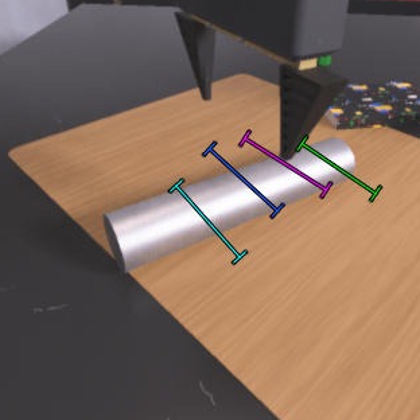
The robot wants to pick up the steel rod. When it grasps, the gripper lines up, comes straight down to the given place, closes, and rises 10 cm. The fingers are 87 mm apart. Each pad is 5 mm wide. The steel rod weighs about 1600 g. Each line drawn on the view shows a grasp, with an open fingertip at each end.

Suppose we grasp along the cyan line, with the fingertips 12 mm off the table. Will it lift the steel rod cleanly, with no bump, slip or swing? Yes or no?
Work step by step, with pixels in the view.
Open fingertips: (176, 185) and (239, 257)
Way in: clear.
The fingers overlap it by 25 mm from their tips.
Width at the pads: 37 mm
Once gripped, the pads press on it head-on.
Weight: about 1600 g
Center of mass: (243, 194), 32 mm horizontally from the middle of where it's gripped
That's more twist than the pads can resist.
Answer: No
